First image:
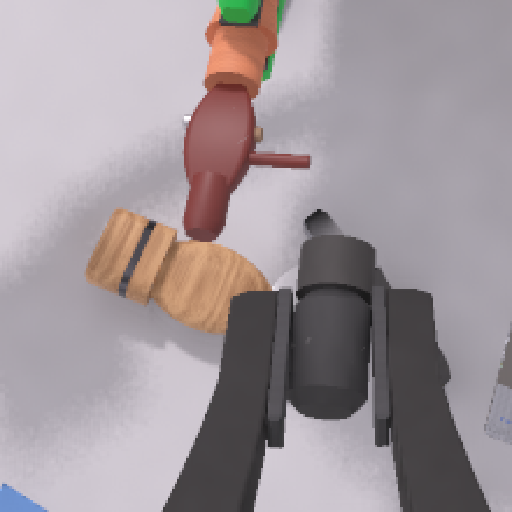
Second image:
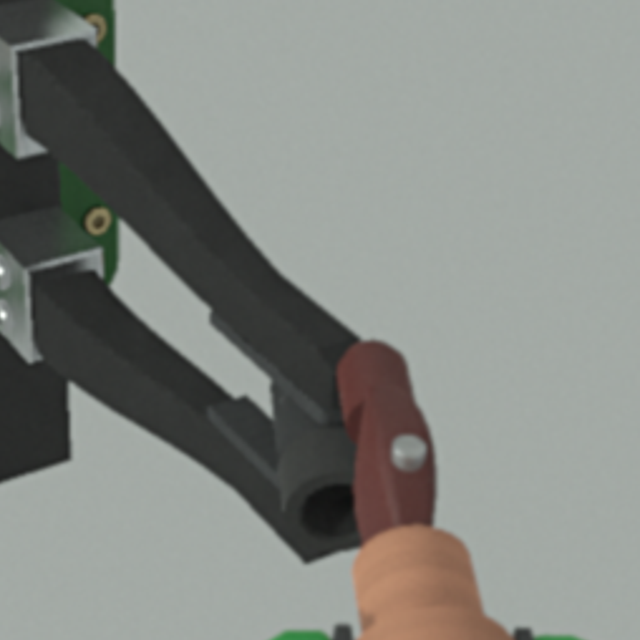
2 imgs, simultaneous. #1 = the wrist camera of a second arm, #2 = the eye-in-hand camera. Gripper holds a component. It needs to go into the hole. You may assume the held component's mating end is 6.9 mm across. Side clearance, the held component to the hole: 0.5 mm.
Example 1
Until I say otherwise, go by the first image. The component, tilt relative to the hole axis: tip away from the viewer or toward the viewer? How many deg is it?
0 deg
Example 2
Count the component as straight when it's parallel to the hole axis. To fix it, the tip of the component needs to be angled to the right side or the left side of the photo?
It needs to be angled to the right side.
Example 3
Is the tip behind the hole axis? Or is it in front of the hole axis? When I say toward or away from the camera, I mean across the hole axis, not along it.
Behind
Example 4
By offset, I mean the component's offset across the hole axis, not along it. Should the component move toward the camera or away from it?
toward
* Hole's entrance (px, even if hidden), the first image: (338, 250)
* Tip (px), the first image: (201, 235)
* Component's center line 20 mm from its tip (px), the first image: (223, 125)
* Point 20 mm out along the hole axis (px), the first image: (347, 137)
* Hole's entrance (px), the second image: (338, 513)
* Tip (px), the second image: (370, 359)
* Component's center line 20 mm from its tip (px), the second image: (398, 502)
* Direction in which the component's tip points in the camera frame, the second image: [0.01, -0.61, 0.79]
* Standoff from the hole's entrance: 1.8 mm
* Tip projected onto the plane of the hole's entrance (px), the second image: (367, 349)
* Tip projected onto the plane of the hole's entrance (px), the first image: (199, 245)
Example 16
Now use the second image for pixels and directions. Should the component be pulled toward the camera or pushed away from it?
pushed
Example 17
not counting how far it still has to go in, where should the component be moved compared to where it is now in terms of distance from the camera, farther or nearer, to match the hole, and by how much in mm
farther, 21.5 mm
